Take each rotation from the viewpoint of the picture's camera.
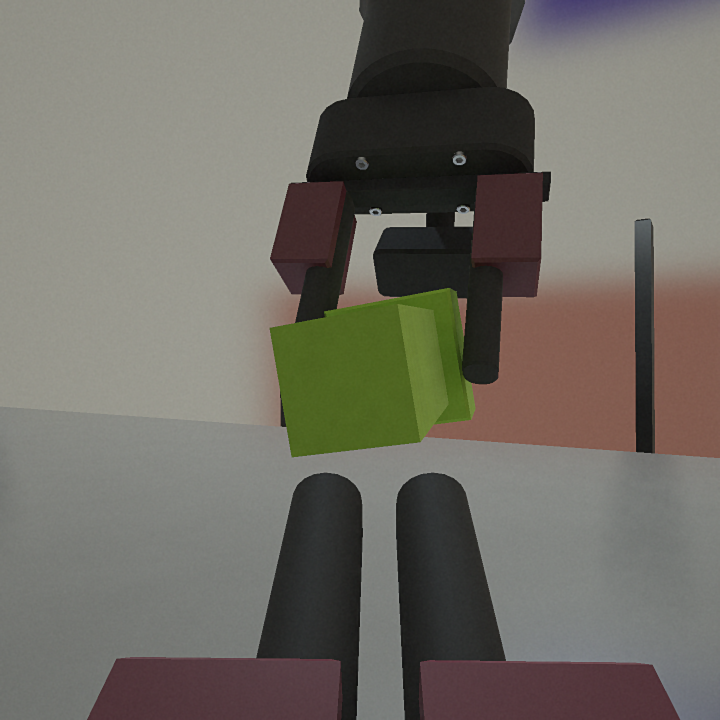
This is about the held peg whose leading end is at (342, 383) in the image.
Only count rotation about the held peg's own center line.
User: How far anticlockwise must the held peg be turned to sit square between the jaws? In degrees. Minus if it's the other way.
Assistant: -11
